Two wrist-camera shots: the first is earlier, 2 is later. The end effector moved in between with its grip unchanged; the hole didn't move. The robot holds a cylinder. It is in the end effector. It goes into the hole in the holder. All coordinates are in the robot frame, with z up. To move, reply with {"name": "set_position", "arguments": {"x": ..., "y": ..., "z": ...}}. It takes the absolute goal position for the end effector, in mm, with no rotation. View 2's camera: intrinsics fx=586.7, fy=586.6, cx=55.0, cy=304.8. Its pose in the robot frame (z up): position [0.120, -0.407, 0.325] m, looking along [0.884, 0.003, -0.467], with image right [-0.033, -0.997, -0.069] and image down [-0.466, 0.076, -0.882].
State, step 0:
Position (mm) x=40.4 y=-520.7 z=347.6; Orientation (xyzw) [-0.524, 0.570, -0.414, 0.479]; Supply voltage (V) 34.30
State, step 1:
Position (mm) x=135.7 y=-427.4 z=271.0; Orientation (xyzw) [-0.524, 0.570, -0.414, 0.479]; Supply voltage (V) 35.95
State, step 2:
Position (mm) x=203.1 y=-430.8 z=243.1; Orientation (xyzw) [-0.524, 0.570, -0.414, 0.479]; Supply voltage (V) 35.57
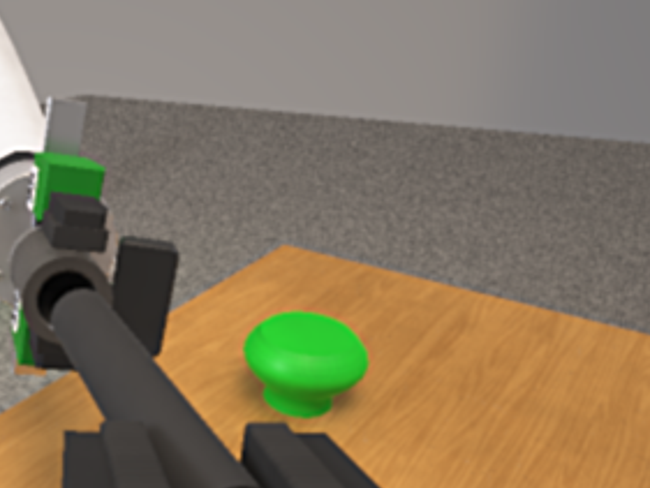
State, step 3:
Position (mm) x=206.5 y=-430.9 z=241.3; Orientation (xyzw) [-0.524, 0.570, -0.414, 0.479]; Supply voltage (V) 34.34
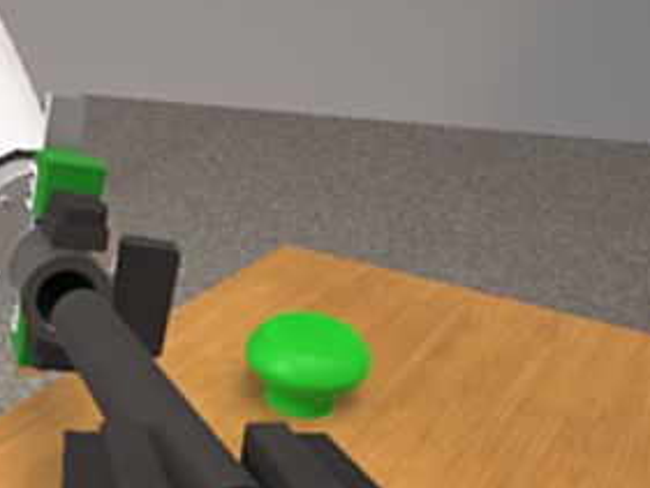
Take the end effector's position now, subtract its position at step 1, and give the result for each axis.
x=70.8 y=-3.5 z=-29.7
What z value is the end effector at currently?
241.3 mm
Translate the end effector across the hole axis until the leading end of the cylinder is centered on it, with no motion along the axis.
{"name": "set_position", "arguments": {"x": 206.1, "y": -430.4, "z": 239.0}}
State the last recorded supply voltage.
34.34 V
